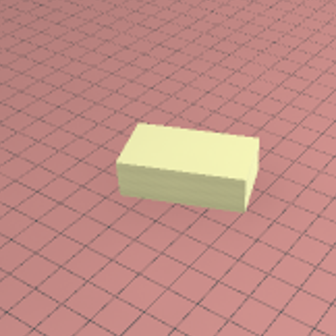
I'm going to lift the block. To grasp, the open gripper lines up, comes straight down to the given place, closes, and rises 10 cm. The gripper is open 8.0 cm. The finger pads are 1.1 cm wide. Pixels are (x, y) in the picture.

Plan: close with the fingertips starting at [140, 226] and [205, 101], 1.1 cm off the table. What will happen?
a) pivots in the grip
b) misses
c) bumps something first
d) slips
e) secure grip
e
